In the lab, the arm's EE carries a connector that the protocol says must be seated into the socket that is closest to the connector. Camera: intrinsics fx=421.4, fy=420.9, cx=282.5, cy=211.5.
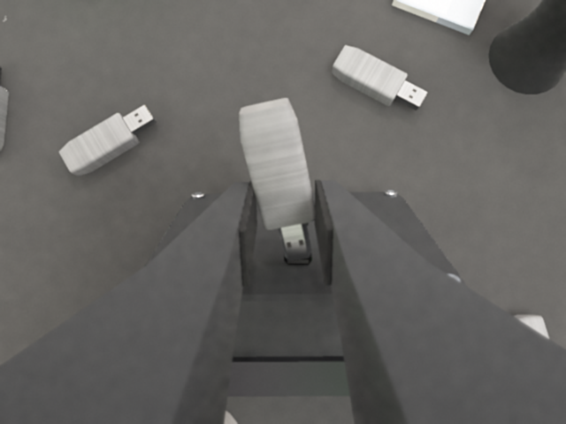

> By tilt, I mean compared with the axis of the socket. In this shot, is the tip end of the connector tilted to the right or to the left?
It's tilted to the right.

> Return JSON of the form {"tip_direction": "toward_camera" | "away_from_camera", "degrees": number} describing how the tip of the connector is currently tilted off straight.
{"tip_direction": "away_from_camera", "degrees": 4}

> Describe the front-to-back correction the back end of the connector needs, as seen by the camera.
Leaning away from the camera

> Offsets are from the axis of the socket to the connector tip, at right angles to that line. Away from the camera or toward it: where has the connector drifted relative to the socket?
Toward it

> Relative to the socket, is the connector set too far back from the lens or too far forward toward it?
Too far forward toward the lens, 3 mm.

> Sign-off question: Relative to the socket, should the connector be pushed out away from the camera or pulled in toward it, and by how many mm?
Out away from the camera, 3 mm
